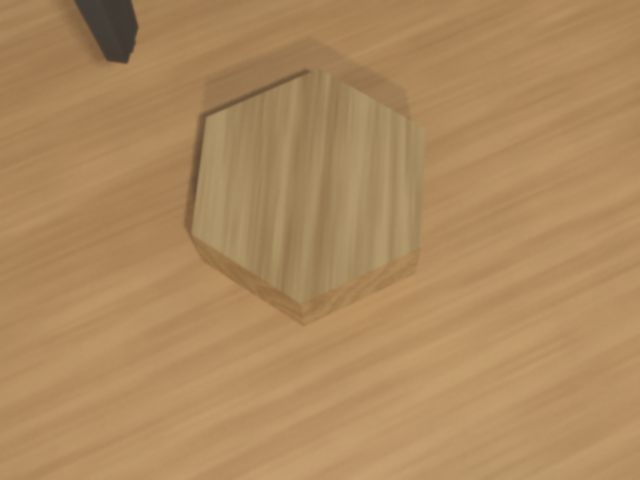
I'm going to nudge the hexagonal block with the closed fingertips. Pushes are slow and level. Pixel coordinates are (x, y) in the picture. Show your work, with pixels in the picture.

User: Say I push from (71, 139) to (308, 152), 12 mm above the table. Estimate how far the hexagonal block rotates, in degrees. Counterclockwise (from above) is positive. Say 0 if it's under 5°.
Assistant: Center of mass: (311, 195)
Looking along the push, its line passes 16 mm left of the center of mass.
Pushing on the left turns it clockwise.
Answer: -22
